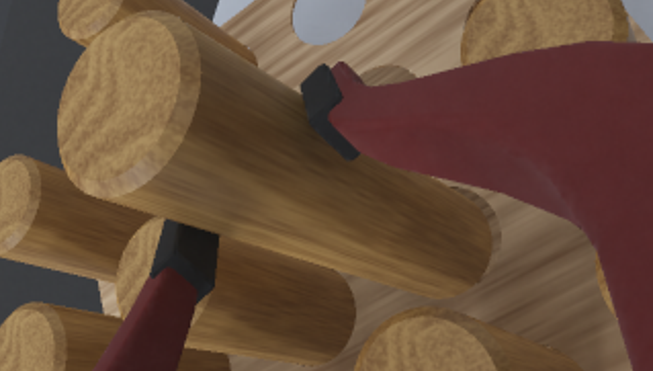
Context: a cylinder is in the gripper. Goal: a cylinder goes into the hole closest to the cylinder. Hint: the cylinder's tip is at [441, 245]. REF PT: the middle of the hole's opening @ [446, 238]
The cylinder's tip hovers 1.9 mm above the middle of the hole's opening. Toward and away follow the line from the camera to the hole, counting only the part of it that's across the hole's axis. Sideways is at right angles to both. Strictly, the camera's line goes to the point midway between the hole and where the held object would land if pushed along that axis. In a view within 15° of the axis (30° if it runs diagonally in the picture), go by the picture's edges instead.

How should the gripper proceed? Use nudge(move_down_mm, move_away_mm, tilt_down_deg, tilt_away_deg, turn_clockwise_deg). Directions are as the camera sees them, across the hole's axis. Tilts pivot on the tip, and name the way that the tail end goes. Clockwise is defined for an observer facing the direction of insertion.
nudge(-2.3, 0.4, -2, -1, 0)
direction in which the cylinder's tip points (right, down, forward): [0.59, 0.31, 0.75]
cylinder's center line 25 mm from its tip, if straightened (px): [405, 224]
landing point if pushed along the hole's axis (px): [443, 246]
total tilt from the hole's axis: 2.5°
